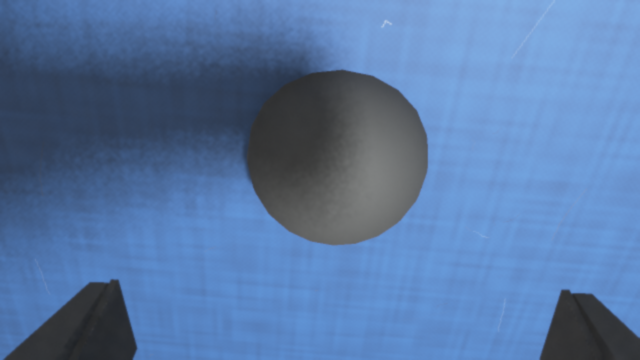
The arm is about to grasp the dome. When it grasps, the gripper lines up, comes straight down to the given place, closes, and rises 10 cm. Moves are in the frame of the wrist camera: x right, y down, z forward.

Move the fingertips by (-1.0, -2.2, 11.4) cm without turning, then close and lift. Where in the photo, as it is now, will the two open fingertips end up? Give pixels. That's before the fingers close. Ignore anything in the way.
(209, 180) and (389, 183)

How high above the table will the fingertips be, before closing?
2.3 cm

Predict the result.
A finger hits the dome on the way in.

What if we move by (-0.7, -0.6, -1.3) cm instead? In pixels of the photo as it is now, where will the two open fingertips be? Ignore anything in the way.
(41, 298) and (536, 310)

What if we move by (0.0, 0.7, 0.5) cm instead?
(138, 346) and (537, 357)
